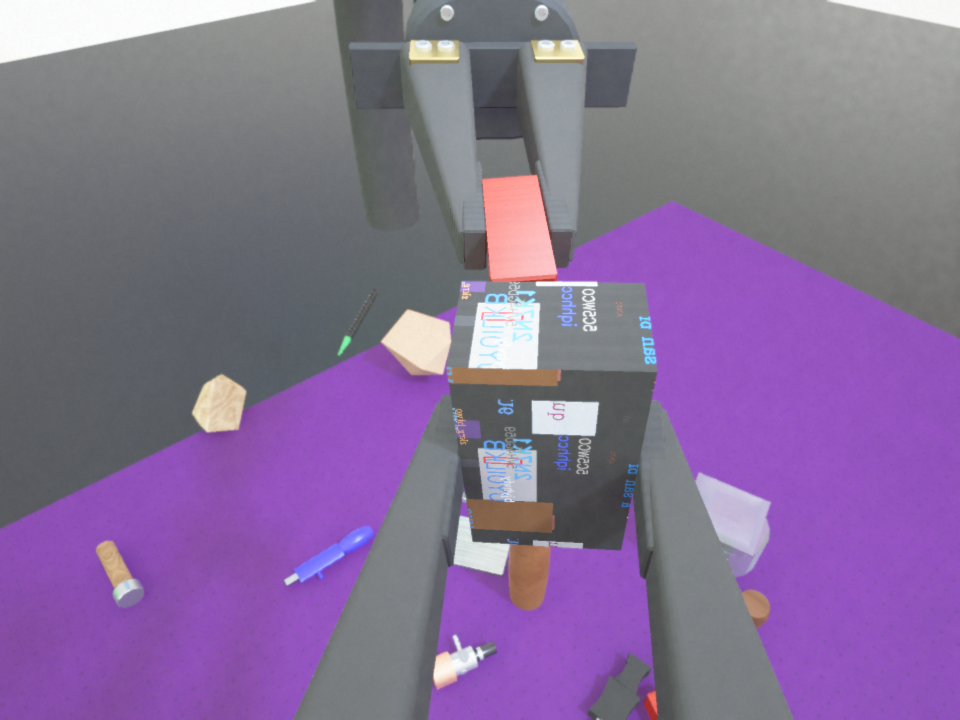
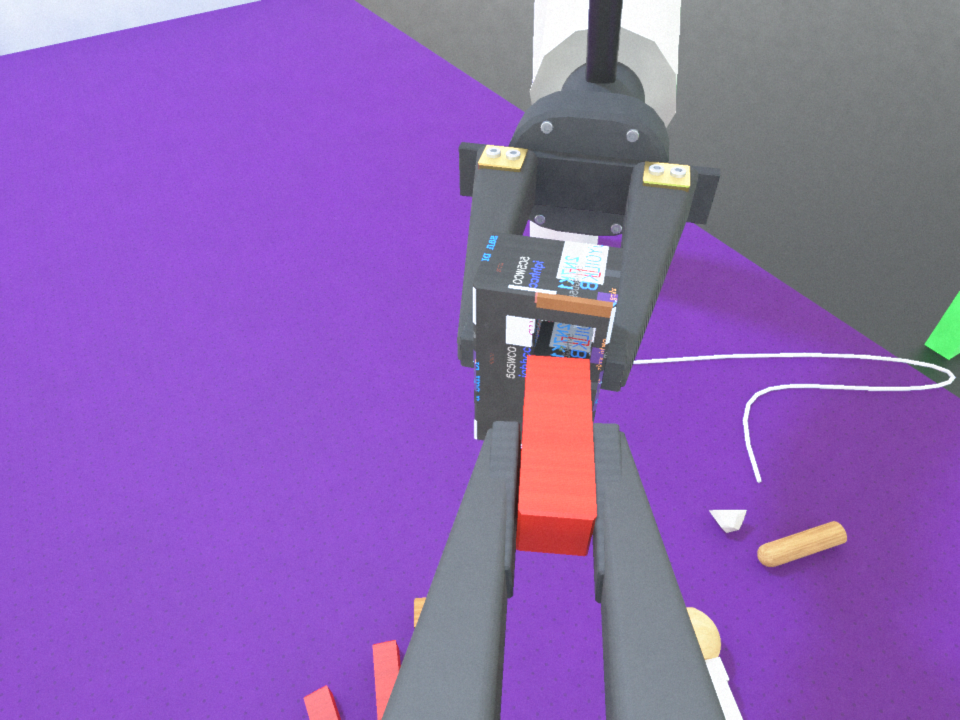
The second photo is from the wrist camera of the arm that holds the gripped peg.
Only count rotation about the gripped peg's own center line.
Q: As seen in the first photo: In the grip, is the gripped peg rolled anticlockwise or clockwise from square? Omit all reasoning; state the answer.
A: anticlockwise

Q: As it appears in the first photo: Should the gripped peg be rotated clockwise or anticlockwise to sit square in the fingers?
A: clockwise

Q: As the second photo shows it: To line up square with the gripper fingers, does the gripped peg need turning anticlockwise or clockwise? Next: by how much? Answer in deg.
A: anticlockwise, 4°

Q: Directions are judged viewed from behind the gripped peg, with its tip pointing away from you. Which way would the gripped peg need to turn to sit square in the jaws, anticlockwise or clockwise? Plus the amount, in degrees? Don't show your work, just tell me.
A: anticlockwise, 4°

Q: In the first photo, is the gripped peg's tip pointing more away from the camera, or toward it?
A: toward
